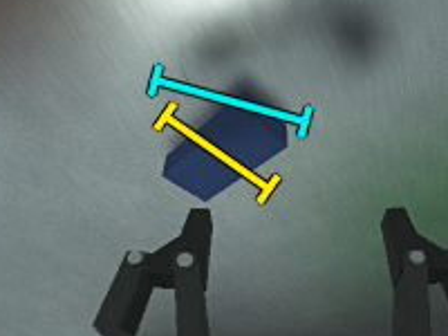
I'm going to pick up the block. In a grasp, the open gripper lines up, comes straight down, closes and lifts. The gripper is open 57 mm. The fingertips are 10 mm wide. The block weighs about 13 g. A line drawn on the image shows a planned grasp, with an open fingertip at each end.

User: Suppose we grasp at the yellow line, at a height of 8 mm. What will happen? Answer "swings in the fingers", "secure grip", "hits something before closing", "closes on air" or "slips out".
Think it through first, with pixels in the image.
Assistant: Open fingertips: (165, 116) and (268, 188)
Way in: clear.
The fingers overlap it by 4 mm from their tips.
Width at the pads: 23 mm
Once gripped, the pads press on it head-on.
Weight: about 13 g
Center of mass: (222, 151), 0 mm horizontally from the middle of where it's gripped
The pads can hold that.
Answer: secure grip
